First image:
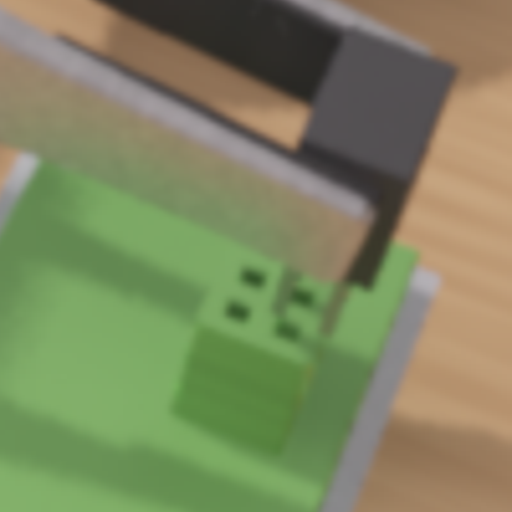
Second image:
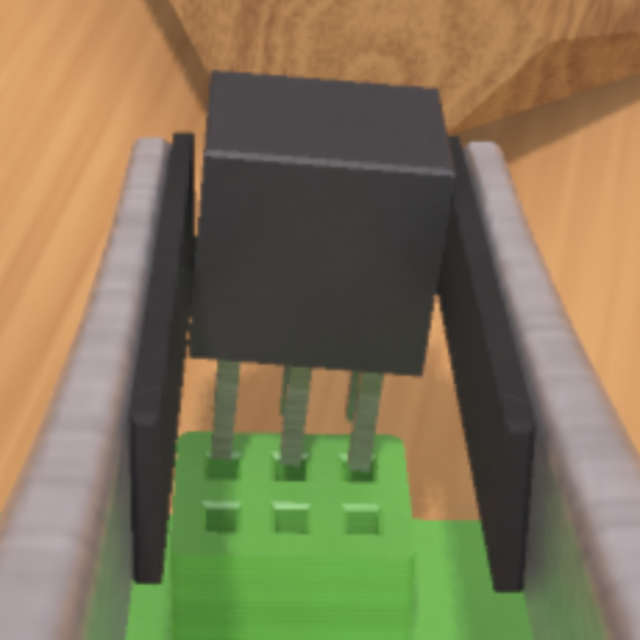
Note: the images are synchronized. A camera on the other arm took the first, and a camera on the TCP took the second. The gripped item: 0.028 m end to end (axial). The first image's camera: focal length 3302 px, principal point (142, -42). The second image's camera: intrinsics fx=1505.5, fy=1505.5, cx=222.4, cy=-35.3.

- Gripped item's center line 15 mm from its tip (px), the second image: (309, 270)
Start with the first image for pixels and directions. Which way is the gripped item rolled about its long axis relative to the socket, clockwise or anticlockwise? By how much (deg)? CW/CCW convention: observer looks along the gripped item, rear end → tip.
0 deg
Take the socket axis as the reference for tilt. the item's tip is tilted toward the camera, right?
no
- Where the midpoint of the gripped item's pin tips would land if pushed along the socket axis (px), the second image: (289, 456)
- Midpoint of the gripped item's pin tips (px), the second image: (289, 433)
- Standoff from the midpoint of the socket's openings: 2.3 mm
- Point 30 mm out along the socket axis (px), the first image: (351, 70)
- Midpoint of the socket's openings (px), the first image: (278, 286)
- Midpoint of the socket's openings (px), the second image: (291, 491)
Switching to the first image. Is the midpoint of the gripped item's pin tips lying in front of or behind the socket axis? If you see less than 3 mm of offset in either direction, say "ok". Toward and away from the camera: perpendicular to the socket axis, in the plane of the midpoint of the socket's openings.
ok
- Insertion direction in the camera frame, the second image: [0.00, 0.91, 0.42]
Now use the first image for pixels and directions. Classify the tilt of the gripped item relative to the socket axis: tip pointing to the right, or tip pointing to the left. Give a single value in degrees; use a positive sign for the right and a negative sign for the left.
0
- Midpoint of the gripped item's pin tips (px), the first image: (318, 283)
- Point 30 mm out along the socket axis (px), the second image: (298, 142)
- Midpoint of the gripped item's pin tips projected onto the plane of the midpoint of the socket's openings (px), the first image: (312, 299)
